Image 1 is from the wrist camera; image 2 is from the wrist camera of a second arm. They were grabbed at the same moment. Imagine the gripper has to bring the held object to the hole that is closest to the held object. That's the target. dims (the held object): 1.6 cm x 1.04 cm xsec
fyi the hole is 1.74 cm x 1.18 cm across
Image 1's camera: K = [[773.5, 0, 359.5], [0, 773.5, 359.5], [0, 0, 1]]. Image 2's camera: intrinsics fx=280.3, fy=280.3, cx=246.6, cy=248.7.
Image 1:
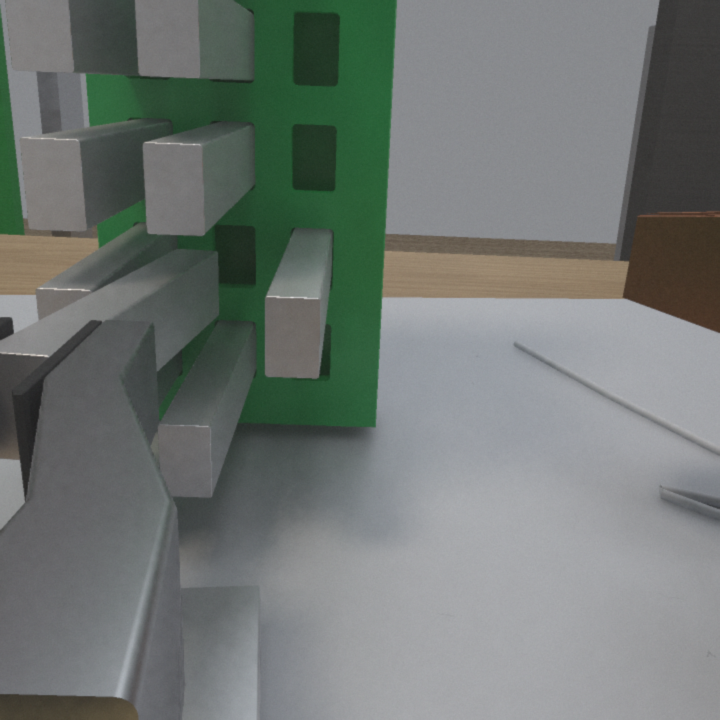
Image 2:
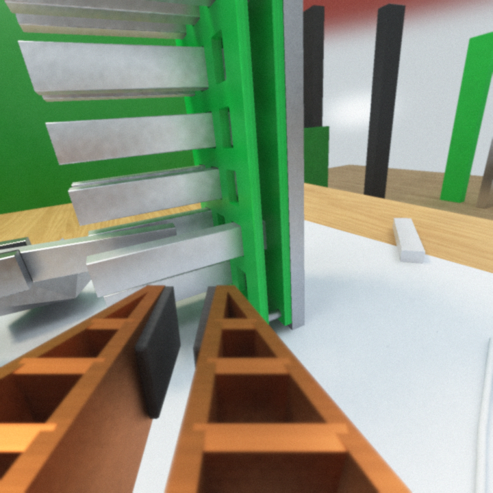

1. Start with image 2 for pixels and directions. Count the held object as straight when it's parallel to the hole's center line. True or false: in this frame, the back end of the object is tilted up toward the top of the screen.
True

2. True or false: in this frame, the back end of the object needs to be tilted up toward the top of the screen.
False

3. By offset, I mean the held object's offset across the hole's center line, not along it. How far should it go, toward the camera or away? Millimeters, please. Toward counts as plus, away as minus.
+5.0 mm

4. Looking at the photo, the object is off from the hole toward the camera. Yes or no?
No

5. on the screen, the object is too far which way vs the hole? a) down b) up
b

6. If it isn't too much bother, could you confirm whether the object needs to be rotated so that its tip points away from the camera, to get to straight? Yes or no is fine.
Yes

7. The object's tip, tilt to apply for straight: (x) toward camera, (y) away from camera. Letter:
y
